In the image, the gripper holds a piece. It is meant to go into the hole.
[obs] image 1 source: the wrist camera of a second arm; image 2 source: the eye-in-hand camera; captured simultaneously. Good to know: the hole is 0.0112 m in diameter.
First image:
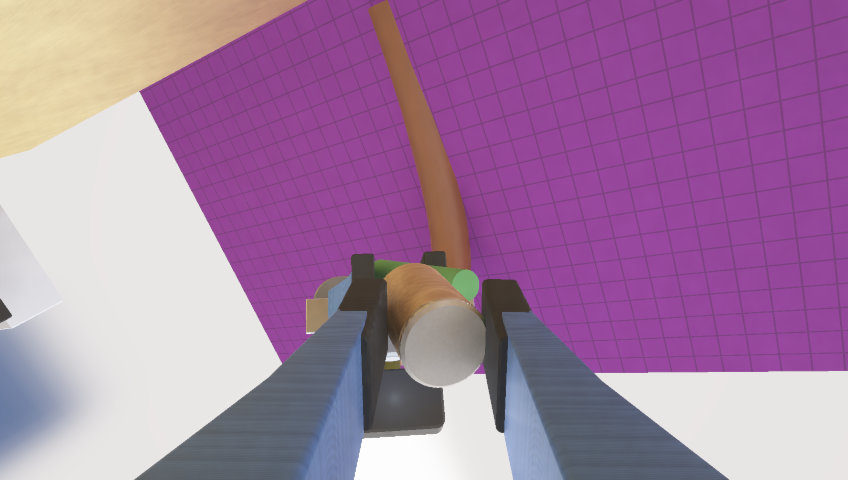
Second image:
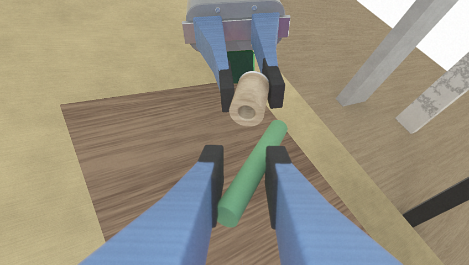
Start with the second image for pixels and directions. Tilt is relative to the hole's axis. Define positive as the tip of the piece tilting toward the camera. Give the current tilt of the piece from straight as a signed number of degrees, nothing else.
-10.3
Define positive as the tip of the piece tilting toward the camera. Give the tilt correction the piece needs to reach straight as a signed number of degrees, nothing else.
10.3
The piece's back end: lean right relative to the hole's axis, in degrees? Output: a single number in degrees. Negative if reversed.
-13.6
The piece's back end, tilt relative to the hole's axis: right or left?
Left
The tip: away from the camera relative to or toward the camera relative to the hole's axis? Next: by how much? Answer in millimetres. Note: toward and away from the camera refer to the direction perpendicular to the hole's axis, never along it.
3.5 mm toward
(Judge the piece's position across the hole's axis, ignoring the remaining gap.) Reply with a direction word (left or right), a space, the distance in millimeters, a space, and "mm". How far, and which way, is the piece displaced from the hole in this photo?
right 20.8 mm
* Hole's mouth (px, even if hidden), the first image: (412, 299)
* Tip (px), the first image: (465, 285)
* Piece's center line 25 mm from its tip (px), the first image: (429, 279)
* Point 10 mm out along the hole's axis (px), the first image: (404, 288)
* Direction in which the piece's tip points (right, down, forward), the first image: [0.47, 0.01, -0.88]
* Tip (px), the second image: (278, 127)
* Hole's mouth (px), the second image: (246, 113)
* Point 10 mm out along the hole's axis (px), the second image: (243, 123)
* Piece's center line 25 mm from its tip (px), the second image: (264, 150)
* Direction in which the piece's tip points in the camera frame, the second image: [0.41, -0.49, 0.77]
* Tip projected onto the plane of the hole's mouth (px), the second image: (280, 115)
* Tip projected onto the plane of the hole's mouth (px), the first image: (478, 297)
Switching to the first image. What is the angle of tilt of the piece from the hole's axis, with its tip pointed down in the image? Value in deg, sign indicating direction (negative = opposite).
-11.3
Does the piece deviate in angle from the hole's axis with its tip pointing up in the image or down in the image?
Up
